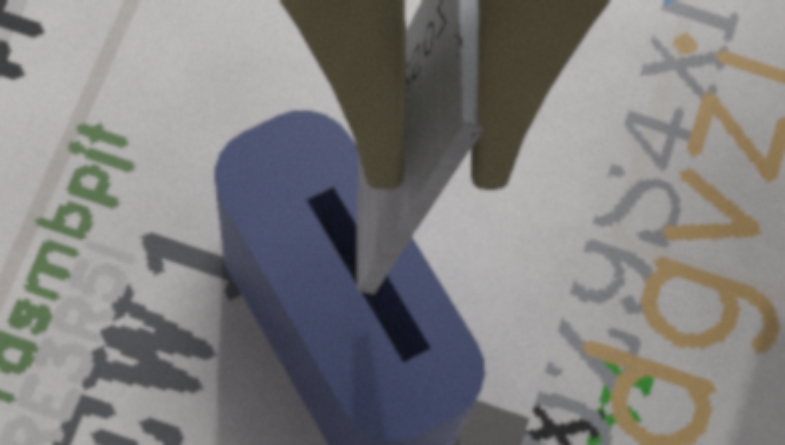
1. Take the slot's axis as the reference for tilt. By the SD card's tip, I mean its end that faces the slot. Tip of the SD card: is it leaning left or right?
Left.
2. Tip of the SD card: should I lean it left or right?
Right.
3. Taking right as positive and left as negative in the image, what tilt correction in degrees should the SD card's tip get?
13.6°
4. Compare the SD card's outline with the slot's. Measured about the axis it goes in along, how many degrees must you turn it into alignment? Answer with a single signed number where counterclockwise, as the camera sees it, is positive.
+31.4 degrees
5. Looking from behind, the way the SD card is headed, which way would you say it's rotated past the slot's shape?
Clockwise.
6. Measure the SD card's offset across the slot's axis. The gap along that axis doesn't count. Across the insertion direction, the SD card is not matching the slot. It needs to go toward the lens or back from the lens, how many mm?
Toward the lens, 2 mm.
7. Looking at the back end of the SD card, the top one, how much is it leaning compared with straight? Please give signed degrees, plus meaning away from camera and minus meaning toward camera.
+9.8°
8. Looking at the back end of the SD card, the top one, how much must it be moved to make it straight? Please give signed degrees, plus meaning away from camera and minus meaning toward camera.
-9.8°
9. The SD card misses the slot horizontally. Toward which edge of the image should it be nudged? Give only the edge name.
right
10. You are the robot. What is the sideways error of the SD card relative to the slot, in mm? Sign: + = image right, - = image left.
-2 mm
